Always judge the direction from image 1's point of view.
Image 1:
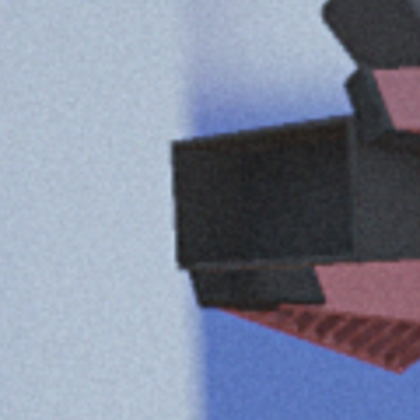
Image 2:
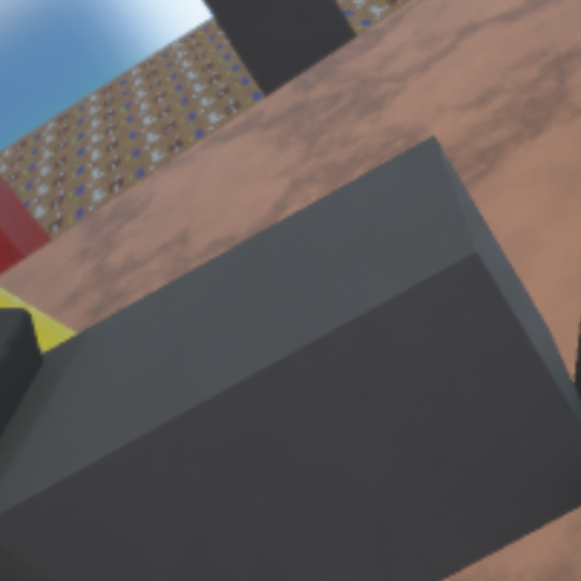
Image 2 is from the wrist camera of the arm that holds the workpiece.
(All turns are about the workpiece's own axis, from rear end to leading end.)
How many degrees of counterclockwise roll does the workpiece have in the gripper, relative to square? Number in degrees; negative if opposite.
-29
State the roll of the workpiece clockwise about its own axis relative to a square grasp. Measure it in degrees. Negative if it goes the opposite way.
29
